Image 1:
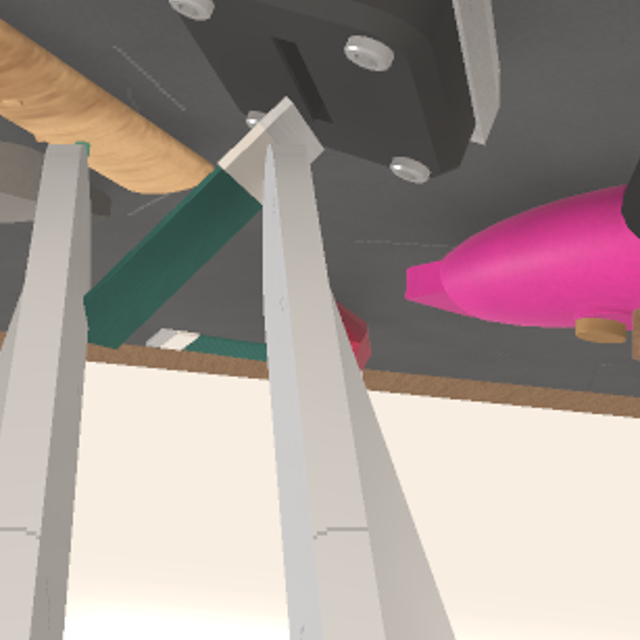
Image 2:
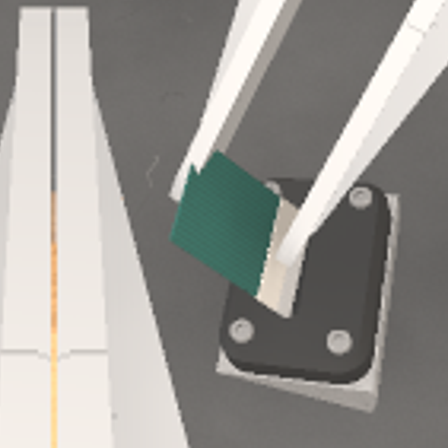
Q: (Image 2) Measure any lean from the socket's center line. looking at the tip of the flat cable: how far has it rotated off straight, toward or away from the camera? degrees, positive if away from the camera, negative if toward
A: -8°
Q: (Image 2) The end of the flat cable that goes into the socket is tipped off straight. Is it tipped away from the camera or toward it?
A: toward
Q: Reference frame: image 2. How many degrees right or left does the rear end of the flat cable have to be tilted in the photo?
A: 25° right.
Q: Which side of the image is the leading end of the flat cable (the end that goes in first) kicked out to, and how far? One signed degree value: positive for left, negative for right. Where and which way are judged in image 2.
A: -25°
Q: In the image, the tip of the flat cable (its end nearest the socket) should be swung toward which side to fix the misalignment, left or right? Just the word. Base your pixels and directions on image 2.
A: left
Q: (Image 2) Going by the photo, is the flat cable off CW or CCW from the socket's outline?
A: It's off 6° CW.
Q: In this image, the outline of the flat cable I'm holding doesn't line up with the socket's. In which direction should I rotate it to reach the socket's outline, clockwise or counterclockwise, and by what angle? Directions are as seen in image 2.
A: Counterclockwise, 6°.
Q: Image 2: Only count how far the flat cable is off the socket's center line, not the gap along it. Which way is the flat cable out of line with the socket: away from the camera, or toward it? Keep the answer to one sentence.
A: It is out of line toward the camera.
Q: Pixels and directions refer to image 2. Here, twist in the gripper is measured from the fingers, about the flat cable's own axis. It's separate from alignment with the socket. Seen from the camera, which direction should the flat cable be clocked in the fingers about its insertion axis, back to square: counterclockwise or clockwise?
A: clockwise
